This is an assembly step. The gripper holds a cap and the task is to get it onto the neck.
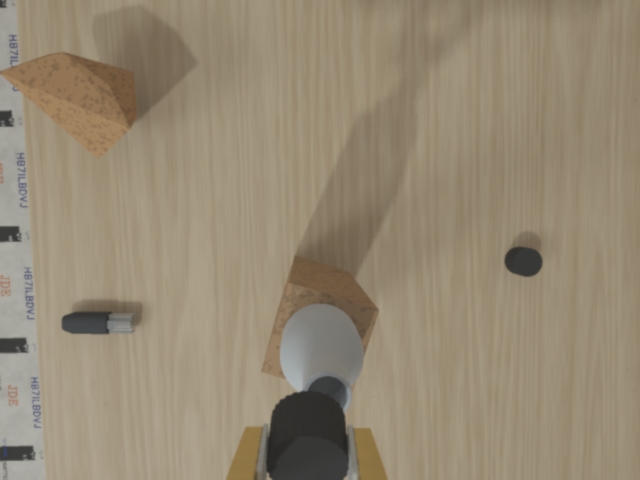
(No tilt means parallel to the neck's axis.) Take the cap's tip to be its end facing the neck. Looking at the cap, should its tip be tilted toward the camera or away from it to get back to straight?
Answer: away
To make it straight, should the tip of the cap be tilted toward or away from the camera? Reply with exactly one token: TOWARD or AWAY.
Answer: AWAY
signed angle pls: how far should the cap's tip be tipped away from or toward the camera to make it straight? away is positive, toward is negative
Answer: +20°
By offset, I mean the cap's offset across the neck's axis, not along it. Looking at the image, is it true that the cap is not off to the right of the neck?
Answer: Yes
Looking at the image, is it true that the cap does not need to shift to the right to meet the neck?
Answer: No
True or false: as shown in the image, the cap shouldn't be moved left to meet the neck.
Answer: True
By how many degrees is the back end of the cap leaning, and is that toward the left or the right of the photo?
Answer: 3°, toward the left.
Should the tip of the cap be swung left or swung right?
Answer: It should be swung left.
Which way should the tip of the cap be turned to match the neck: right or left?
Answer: Left
